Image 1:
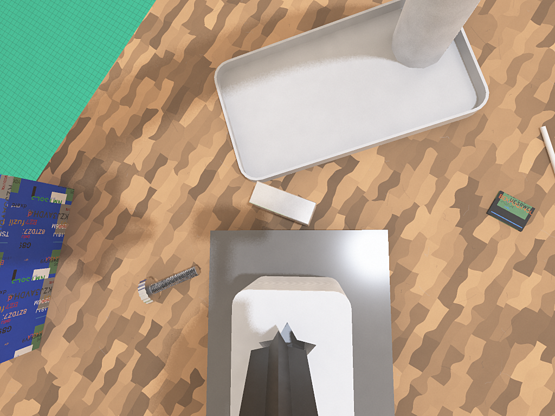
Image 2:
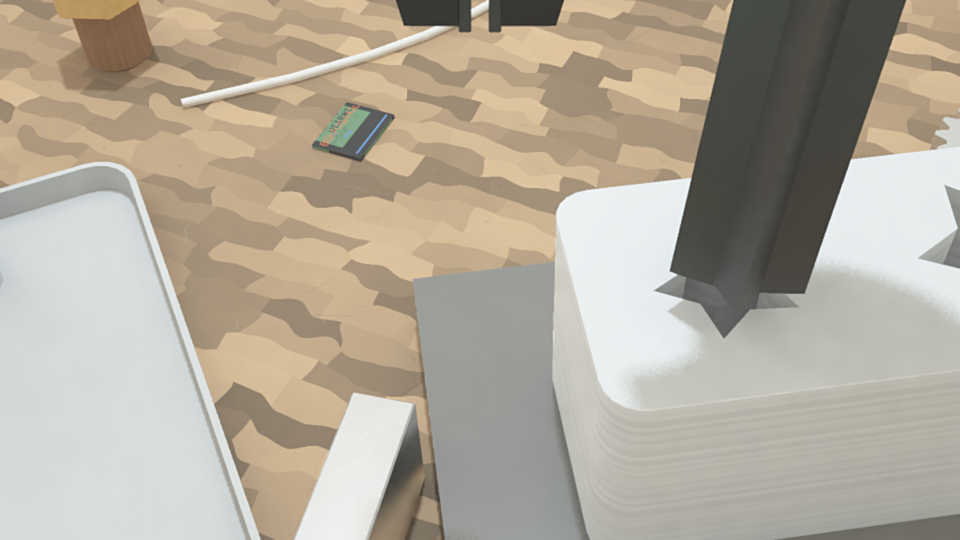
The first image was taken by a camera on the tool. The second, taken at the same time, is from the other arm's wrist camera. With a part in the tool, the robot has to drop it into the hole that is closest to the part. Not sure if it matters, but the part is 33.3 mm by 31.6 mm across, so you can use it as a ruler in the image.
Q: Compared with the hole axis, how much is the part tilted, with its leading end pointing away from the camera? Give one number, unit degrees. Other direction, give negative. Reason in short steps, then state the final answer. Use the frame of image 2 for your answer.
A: If it were straight, the part would be seen about 44° from end-on
It's seen about 53° from end-on
Its rear end leans 53 - 44 = 9° away from the camera, so its leading end points toward the camera
So: -9
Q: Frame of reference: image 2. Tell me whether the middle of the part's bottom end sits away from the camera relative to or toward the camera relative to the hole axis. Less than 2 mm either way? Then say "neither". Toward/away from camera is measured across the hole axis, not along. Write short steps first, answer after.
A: Image 2: leading end at (735, 272), hole at (726, 281)
Image 1: leading end at (278, 358), hole at (287, 353)
Let g be the gap along the axis, d the offset away from image 2's camera, and s the offset to the right in image 2
s ≈ 1.8 mm
In image 2 it looks 2.7 mm out along the axis: 0.69 g + 0.73 d = 2.7
In image 1 it looks -4.6 mm across the axis (right is positive): 0.98 d - 0.21 s = -4.6
Solving: g = 8.5 mm, d = -4.3 mm
So: toward
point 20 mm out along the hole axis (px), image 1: (284, 366)
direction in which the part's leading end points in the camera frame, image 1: [0.01, -0.01, 1.00]
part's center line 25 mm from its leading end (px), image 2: (758, 191)
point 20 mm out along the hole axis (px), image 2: (737, 227)
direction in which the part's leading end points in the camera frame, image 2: [-0.07, 0.77, 0.64]
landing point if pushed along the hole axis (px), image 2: (730, 295)
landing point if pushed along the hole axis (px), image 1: (280, 352)
